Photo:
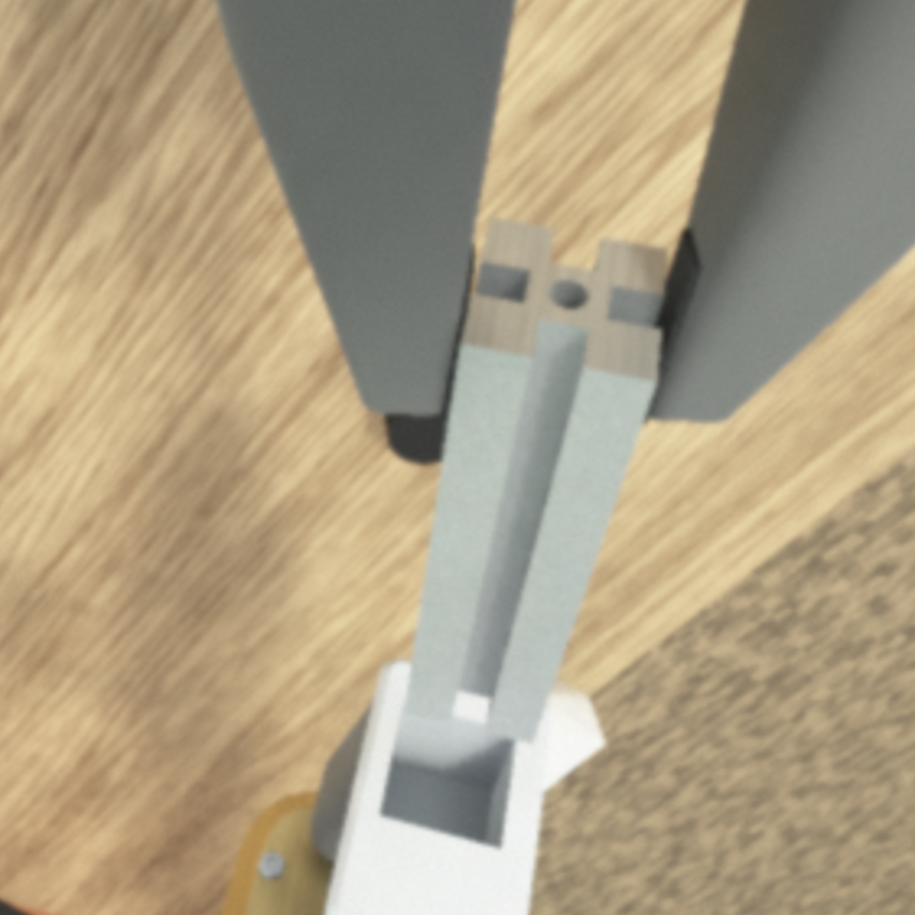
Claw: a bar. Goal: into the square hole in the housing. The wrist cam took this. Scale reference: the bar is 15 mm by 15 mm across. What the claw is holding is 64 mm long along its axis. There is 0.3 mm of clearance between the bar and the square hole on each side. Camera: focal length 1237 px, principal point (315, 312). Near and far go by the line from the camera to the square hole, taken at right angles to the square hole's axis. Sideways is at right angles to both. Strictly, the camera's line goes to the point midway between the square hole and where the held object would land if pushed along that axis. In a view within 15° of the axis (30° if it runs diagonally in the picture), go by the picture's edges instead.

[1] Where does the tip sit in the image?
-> (478, 669)
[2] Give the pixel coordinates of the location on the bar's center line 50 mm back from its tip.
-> (541, 404)
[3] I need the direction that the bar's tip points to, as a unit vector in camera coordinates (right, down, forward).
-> [-0.02, 0.68, 0.73]
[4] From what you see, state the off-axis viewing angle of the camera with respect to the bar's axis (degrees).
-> 28 degrees
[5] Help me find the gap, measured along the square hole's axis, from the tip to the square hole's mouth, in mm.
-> 19.8 mm
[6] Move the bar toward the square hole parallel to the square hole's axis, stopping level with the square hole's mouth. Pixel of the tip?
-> (453, 739)
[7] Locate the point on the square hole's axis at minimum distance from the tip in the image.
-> (474, 704)
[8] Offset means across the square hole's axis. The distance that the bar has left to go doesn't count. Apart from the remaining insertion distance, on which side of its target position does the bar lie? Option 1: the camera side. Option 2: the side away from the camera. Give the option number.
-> 2
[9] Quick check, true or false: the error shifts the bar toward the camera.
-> False
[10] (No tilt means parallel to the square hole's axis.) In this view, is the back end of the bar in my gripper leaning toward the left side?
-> Yes
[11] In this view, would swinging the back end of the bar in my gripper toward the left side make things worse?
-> Yes
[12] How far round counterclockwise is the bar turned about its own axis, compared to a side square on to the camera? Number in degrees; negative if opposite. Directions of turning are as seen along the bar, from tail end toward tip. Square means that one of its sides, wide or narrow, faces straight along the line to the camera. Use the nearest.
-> 3
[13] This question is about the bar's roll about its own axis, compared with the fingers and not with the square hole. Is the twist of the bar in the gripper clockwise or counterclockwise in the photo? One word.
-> clockwise
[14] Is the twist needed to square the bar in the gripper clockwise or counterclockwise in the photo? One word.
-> counterclockwise
